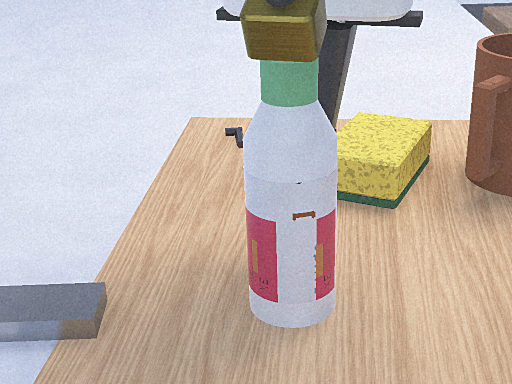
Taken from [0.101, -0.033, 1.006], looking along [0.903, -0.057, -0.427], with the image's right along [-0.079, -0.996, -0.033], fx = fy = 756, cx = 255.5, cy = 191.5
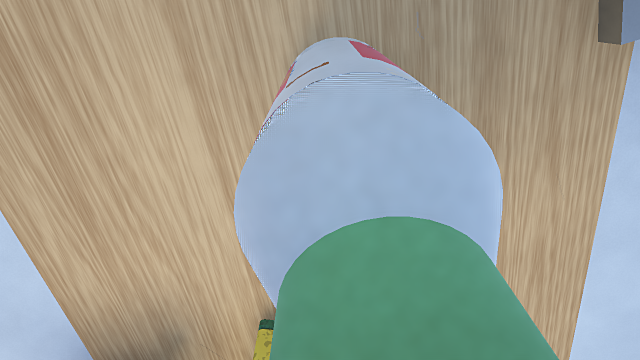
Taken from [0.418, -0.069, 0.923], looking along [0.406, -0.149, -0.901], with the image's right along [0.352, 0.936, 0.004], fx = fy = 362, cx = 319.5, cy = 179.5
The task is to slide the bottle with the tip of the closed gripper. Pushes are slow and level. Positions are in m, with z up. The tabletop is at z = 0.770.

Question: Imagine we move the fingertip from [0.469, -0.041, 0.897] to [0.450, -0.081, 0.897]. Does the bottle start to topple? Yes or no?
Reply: Yes
